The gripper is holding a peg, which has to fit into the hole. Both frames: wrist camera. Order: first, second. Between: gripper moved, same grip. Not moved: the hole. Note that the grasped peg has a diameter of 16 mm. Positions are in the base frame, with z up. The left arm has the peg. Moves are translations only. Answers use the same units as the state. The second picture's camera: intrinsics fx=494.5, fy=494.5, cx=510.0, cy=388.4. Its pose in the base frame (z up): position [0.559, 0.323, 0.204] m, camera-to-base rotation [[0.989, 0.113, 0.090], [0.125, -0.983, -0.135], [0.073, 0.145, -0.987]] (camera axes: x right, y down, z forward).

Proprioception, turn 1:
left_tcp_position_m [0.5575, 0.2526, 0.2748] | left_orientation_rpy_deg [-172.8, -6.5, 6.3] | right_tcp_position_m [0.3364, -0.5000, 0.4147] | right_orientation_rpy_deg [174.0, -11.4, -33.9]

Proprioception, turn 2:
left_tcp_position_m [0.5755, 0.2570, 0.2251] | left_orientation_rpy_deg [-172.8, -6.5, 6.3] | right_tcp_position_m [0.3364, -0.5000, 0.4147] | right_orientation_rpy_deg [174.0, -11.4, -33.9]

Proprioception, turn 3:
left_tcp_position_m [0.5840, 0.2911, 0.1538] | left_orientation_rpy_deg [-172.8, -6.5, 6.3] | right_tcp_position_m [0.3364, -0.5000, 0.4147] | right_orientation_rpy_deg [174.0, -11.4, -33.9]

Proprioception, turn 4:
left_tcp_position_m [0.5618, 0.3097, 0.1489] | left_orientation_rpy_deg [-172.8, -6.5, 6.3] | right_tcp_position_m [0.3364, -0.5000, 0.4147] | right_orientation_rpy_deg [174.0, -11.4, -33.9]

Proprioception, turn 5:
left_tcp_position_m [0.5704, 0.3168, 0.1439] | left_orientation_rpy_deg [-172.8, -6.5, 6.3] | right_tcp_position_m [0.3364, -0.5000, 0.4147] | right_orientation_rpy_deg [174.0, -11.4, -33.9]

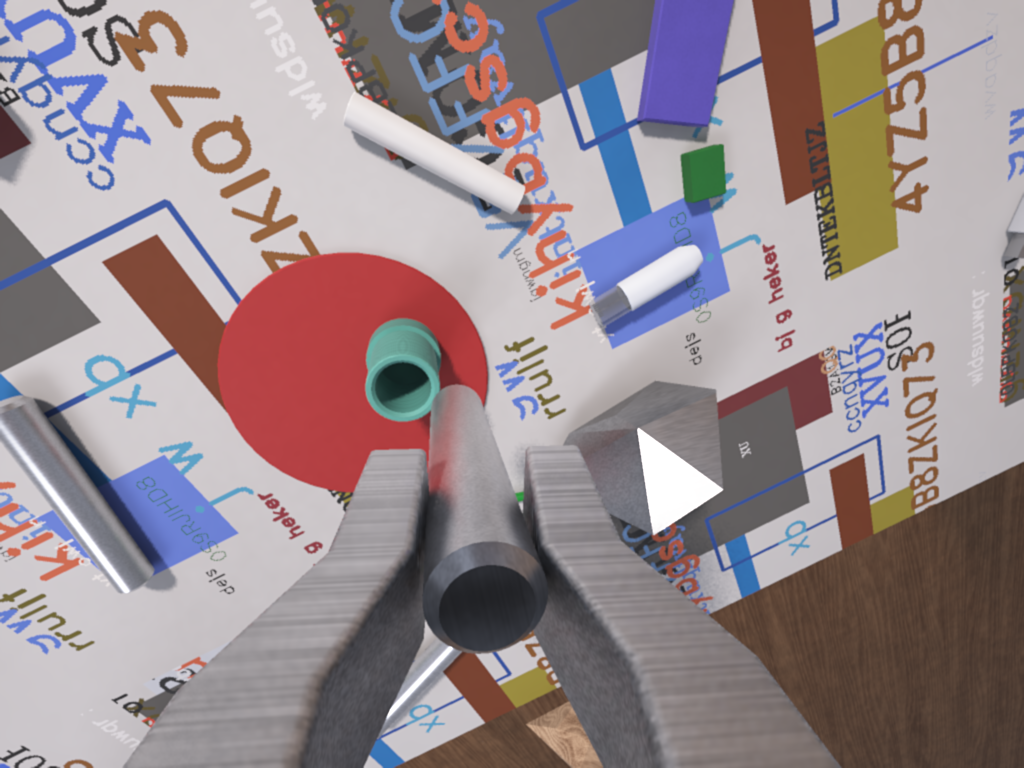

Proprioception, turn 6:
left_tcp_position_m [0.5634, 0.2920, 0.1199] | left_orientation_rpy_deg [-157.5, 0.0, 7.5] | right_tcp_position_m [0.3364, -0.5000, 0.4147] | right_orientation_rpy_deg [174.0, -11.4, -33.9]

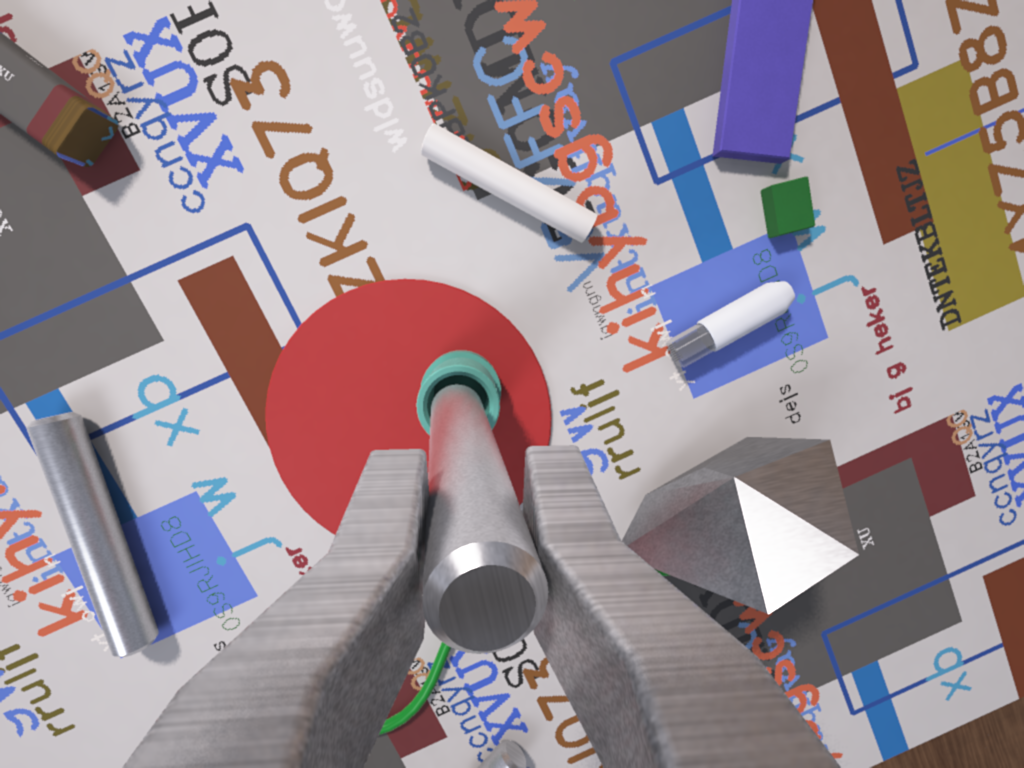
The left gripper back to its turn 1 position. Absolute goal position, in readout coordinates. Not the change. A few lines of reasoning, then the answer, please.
Now at [0.5634, 0.2920, 0.1199]
Move by [-0.0059, -0.0394, 0.1549]
x: 0.5634 - 0.0059 = 0.5575
y: 0.2920 - 0.0394 = 0.2526
z: 0.1199 + 0.1549 = 0.2748
So: [0.5575, 0.2526, 0.2748]

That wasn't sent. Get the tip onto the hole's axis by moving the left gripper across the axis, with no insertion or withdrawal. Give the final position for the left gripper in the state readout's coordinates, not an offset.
[0.5638, 0.2915, 0.1199]
